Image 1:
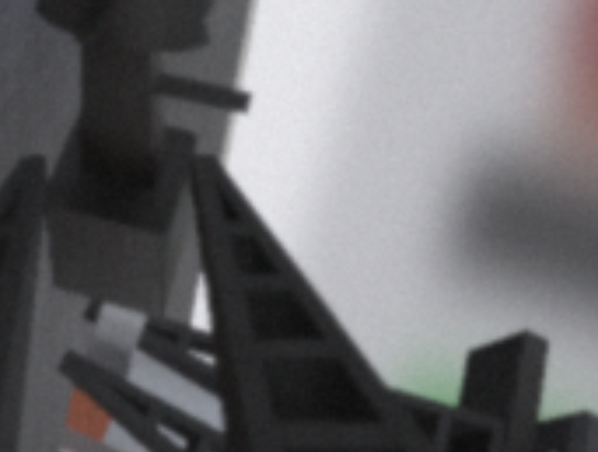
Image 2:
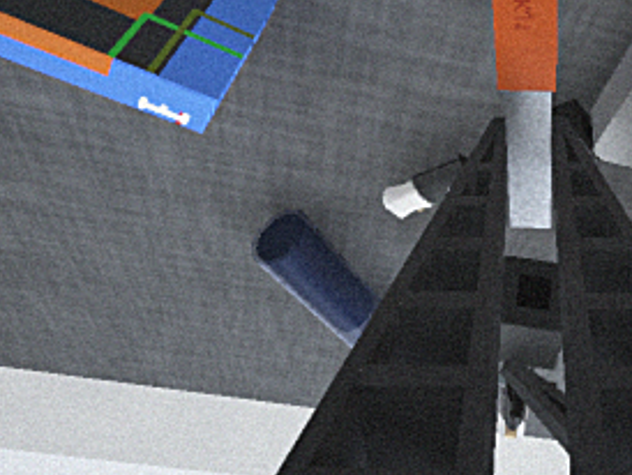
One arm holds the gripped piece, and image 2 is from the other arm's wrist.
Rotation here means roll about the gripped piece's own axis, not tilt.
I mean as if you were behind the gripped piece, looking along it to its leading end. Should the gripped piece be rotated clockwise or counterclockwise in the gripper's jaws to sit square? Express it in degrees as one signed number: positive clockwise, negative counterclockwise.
-18
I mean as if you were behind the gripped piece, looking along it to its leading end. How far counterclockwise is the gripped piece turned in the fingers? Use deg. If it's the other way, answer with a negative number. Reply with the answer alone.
-18
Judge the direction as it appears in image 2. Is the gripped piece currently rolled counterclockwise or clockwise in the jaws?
Counterclockwise
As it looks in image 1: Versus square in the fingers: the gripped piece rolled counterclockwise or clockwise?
Clockwise
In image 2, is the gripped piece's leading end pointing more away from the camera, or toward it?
Toward
